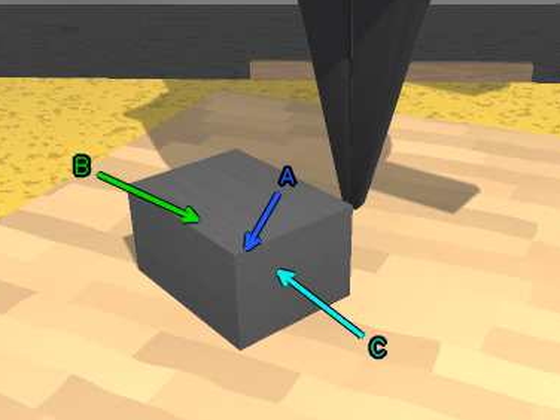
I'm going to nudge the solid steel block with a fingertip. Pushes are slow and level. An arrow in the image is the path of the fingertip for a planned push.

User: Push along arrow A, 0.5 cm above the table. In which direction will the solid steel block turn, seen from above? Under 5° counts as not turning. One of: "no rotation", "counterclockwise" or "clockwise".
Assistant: counterclockwise
